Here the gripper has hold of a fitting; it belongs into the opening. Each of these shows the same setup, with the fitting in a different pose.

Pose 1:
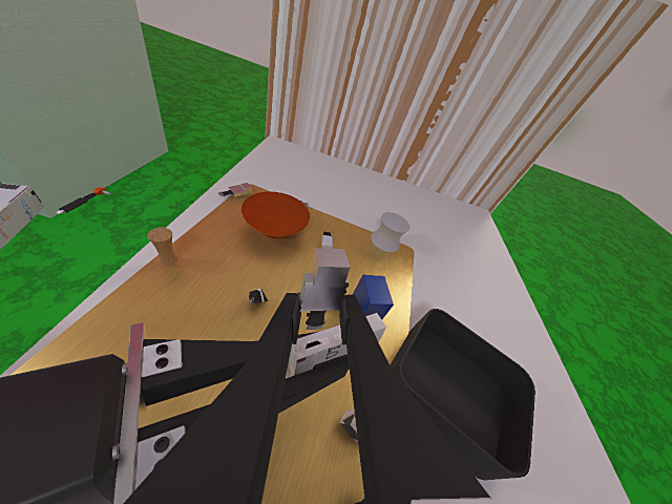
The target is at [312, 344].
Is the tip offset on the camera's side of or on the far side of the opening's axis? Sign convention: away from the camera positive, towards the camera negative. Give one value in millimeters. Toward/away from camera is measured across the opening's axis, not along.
4.6
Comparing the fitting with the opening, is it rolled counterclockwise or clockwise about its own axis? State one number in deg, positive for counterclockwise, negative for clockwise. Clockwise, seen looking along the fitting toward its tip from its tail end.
-15
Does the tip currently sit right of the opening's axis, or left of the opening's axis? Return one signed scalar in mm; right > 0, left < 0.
-1.5
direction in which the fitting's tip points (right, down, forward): [-0.21, 0.76, 0.61]

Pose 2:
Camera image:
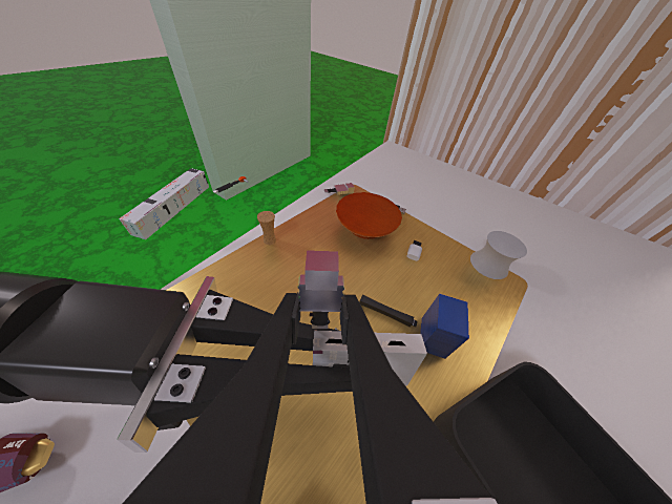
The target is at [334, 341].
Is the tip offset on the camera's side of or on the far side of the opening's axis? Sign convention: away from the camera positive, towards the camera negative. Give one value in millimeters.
8.2
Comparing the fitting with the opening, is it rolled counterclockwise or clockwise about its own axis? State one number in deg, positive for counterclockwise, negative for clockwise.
1
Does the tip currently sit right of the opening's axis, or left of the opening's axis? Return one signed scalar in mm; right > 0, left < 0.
-9.3
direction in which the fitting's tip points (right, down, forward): [-0.07, 0.73, 0.68]

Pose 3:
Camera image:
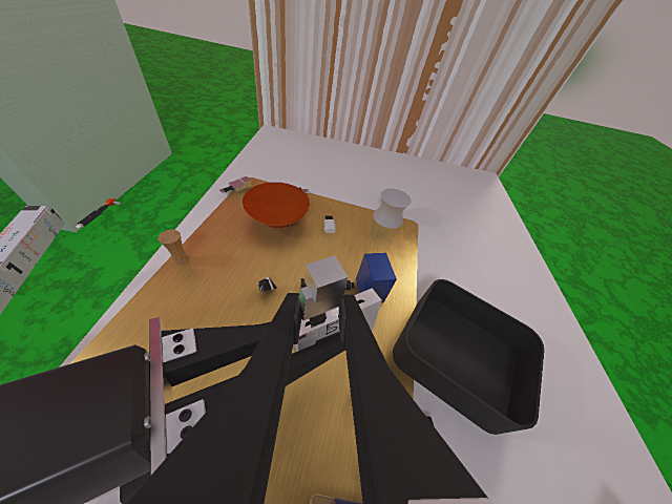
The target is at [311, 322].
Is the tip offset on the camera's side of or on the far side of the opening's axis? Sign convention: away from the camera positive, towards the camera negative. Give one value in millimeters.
-7.4
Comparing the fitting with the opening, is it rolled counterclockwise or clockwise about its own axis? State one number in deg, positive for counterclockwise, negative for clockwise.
-1
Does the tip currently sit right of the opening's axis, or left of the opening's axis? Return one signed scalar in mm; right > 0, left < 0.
3.3
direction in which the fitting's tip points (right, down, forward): [-0.14, 0.63, 0.76]

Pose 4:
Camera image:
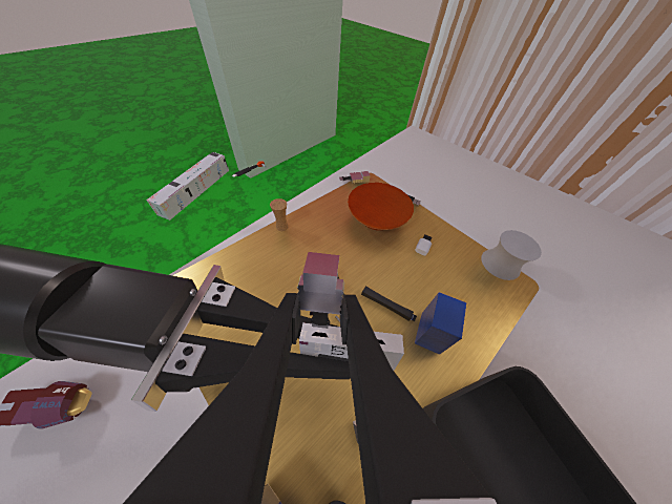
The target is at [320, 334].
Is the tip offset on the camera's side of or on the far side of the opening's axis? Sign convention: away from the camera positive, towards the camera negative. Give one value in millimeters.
0.0
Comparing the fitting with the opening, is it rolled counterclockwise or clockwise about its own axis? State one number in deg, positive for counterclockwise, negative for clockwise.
0
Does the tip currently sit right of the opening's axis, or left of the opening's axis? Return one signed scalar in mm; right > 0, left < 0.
-0.1
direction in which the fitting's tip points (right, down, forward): [-0.06, 0.70, 0.71]

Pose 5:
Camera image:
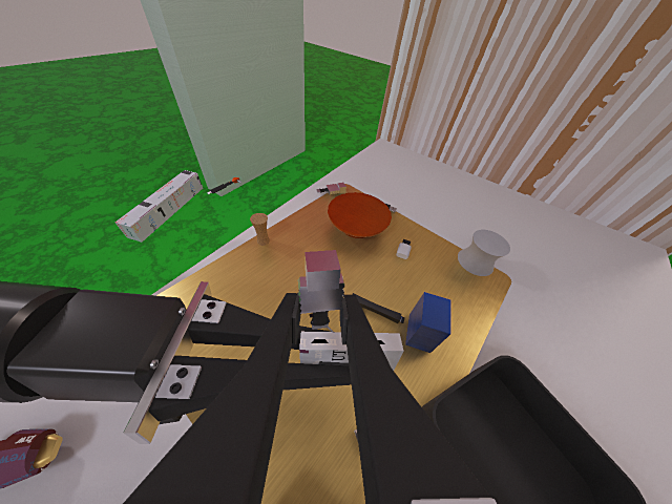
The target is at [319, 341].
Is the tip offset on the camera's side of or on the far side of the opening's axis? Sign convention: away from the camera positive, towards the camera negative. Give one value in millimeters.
1.8
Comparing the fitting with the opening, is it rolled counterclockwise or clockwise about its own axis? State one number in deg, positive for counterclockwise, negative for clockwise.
9
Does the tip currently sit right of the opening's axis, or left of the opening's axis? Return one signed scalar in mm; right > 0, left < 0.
-0.4
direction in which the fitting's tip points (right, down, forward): [-0.07, 0.73, 0.68]
